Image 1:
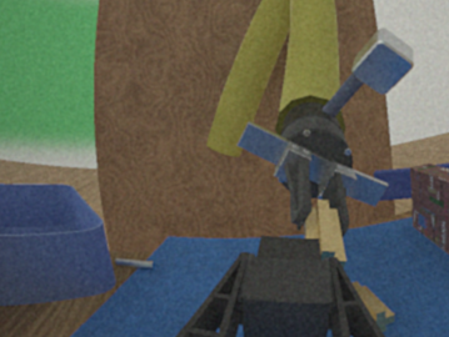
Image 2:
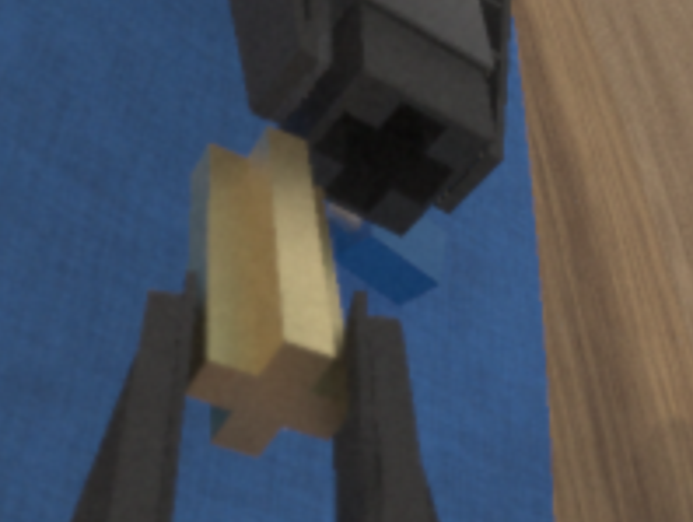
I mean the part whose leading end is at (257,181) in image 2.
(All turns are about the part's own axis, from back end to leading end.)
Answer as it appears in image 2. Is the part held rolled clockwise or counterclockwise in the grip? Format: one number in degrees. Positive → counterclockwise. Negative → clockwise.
-19

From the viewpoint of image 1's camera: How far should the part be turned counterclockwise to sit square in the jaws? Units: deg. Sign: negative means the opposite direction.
-19

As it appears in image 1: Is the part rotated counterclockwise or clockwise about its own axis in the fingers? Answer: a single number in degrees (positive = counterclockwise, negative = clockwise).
19
